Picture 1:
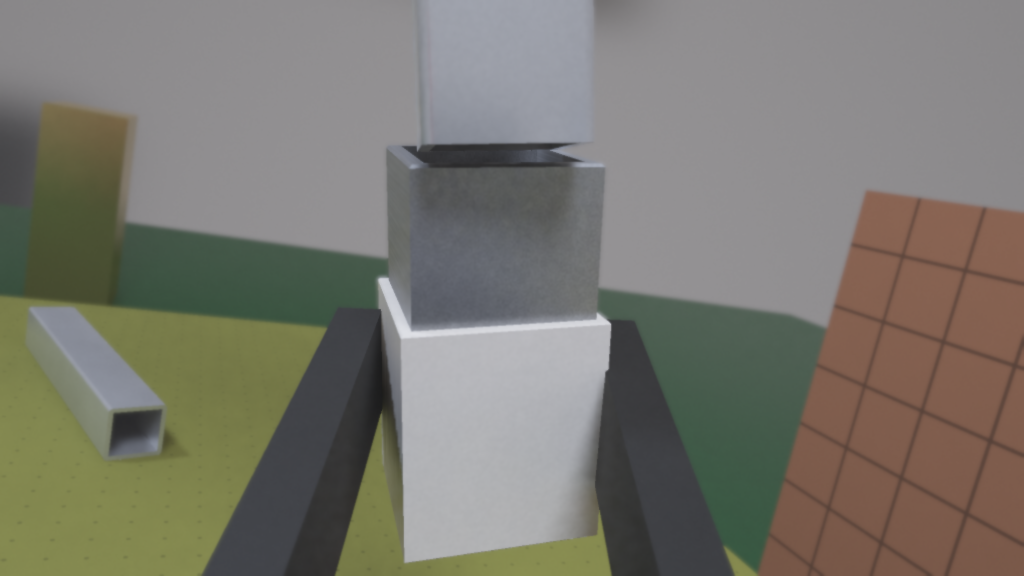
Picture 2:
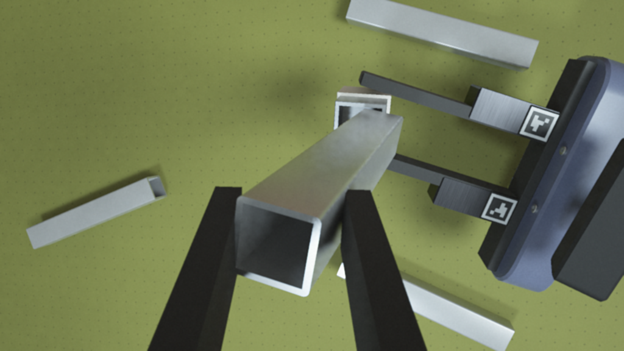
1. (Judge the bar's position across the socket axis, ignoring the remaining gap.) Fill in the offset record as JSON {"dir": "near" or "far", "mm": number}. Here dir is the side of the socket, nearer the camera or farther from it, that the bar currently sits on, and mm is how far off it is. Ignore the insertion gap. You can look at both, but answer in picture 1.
{"dir": "near", "mm": 9.8}
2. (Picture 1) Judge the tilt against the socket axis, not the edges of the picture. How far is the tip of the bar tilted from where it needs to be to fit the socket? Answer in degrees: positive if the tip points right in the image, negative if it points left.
+2°
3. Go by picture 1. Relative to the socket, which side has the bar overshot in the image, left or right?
Right
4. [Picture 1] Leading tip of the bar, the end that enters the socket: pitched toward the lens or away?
Toward the lens
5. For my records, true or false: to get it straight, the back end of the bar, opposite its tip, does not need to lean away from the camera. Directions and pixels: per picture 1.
True
